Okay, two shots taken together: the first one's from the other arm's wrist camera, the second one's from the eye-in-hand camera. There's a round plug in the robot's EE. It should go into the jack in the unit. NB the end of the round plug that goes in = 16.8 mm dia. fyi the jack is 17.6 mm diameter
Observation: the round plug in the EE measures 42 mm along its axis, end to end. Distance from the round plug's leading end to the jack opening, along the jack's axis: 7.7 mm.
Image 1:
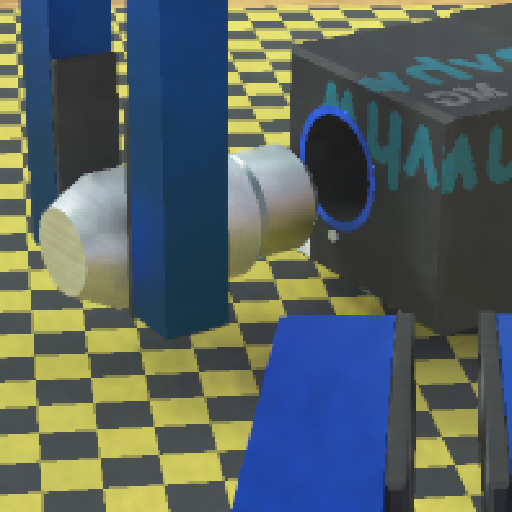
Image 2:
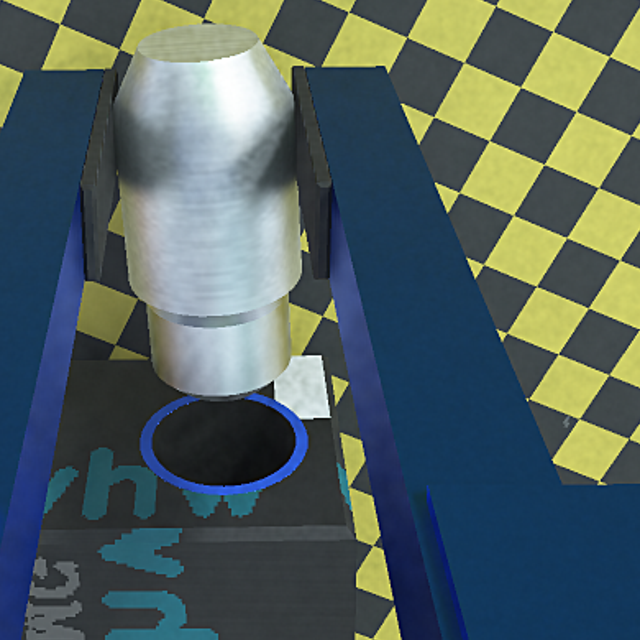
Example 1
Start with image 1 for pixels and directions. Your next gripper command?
Move the round plug 2.4 mm toward the top of the picture and 1.3 mm nearer to the camera. Then push it straight in.
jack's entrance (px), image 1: (336, 168)
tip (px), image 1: (296, 193)
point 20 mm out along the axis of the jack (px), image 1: (230, 192)
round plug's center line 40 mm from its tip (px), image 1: (74, 249)
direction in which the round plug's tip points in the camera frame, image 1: [0.76, -0.27, 0.59]
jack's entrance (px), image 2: (223, 439)
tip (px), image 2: (222, 372)
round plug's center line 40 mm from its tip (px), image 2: (199, 60)
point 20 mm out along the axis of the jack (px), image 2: (218, 294)
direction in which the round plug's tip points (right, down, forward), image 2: [0.08, 0.93, 0.37]
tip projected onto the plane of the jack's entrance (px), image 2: (224, 425)
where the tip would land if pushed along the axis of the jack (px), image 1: (335, 184)
